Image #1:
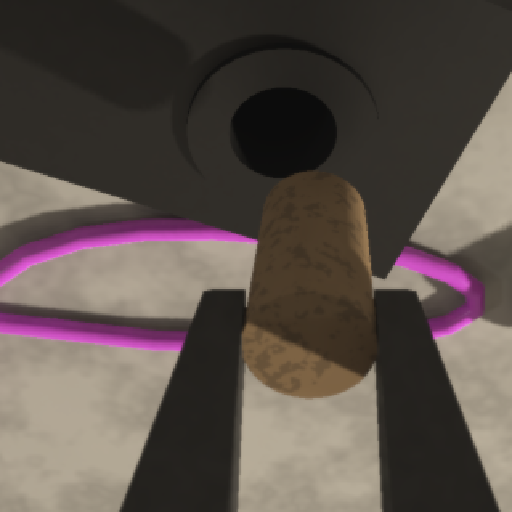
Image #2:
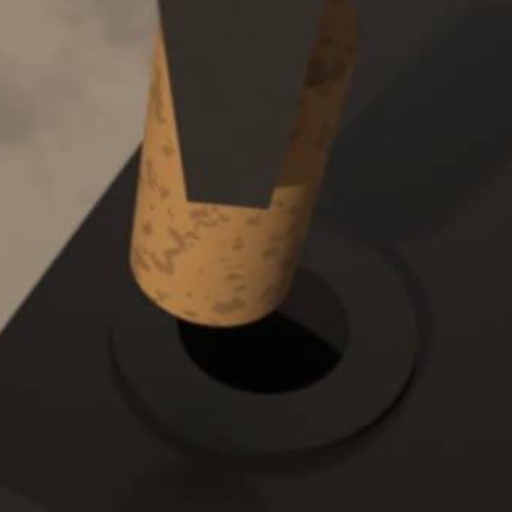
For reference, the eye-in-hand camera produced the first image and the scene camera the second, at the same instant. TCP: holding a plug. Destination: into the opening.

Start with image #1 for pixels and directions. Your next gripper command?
Swing the plug's tail end 3° to the right and 5° further from the camera, pivoting on its leading end. Shift the plug 3 mm to the left and 4 mm nearer to the camera. Then push it straight in.
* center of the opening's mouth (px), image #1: (283, 134)
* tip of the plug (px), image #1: (314, 215)
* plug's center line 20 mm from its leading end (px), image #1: (309, 333)
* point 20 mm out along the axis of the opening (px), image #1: (286, 250)
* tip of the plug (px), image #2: (211, 262)
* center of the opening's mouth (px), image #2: (263, 324)
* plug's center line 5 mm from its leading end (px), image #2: (222, 211)
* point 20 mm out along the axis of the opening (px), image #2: (279, 130)
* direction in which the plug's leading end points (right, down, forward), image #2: [-0.07, 0.74, 0.67]
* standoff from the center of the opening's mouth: 10 mm
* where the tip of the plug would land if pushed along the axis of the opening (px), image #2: (206, 354)
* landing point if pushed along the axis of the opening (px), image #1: (310, 161)
